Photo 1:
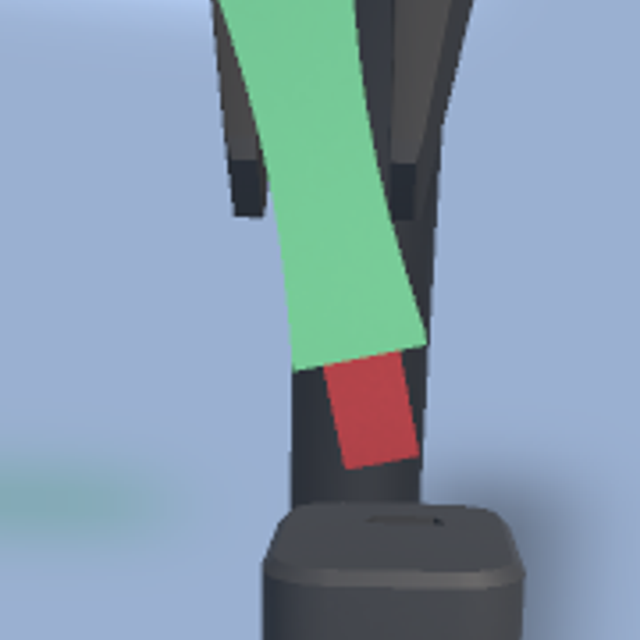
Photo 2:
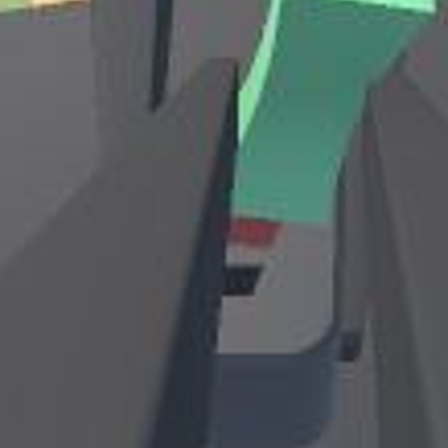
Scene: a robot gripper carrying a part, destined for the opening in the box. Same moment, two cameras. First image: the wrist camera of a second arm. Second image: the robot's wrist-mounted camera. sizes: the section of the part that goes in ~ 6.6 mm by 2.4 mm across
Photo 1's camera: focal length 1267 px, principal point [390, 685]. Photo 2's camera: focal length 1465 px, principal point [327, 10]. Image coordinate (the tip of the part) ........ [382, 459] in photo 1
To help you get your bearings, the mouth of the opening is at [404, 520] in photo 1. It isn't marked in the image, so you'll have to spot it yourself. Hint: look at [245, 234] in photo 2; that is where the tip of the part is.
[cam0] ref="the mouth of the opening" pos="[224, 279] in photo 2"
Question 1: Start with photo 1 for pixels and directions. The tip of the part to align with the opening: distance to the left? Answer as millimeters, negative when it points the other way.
-2.1
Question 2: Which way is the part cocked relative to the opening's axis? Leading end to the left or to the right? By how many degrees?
12° right
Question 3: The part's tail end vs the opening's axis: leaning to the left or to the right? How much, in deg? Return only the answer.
12° left
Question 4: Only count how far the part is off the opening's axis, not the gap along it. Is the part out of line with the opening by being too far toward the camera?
Yes
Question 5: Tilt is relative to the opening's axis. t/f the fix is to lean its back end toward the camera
false
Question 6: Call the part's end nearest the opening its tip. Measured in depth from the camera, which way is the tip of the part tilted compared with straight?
Away from the camera
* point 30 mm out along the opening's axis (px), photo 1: [413, 164]
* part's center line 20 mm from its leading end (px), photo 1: [334, 222]
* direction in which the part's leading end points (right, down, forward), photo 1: [0.19, 0.89, 0.41]
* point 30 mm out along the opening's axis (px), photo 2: [212, 139]
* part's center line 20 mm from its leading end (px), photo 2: [291, 124]
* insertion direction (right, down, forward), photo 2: [-0.03, 0.53, 0.85]
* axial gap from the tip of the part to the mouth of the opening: 5.9 mm
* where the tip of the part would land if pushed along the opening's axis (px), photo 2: [246, 258]
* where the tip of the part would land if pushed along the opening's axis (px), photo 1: [381, 525]
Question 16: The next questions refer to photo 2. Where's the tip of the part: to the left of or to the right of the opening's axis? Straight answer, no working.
right
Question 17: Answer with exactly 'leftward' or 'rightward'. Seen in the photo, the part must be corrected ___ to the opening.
leftward
